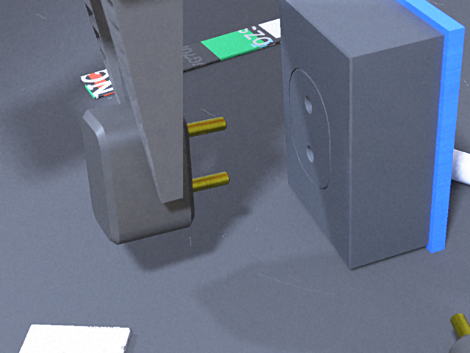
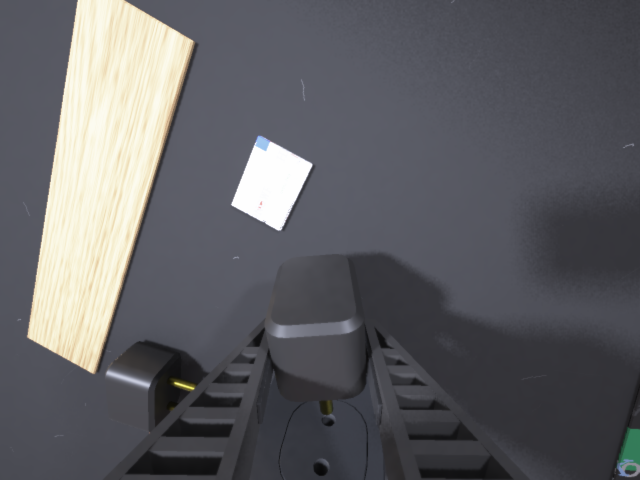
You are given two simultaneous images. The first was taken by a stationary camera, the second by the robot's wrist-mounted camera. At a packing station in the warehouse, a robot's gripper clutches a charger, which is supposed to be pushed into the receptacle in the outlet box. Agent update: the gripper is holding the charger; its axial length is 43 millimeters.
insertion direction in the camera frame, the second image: [-0.01, 0.94, 0.34]
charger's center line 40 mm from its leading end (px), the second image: (315, 292)
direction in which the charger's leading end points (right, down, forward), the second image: [0.09, 0.90, 0.42]
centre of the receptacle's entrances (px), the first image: (309, 129)
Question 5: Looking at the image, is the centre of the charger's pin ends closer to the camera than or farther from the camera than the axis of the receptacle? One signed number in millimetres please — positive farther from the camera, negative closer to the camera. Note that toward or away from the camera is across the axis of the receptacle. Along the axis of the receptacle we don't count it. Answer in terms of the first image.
-0.1
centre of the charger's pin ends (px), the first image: (226, 150)
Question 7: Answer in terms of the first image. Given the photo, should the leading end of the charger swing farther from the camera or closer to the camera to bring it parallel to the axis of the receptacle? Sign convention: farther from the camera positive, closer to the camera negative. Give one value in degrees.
-7
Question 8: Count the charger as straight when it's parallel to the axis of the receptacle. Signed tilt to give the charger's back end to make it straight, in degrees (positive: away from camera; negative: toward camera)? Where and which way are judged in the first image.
+7°
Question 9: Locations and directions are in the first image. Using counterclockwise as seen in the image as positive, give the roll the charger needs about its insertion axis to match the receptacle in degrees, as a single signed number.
-9
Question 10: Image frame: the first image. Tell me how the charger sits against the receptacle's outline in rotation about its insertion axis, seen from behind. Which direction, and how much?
Counterclockwise, 9 degrees
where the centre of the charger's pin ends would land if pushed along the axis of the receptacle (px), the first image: (309, 129)
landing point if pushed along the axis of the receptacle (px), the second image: (325, 442)
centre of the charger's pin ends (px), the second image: (326, 384)
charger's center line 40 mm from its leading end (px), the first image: (105, 176)
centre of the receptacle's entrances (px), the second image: (325, 441)
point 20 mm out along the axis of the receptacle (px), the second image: (326, 403)
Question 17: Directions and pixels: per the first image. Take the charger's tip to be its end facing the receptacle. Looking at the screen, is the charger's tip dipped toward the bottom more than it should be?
Yes
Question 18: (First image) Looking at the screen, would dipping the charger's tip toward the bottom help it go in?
No
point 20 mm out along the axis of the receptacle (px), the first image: (252, 144)
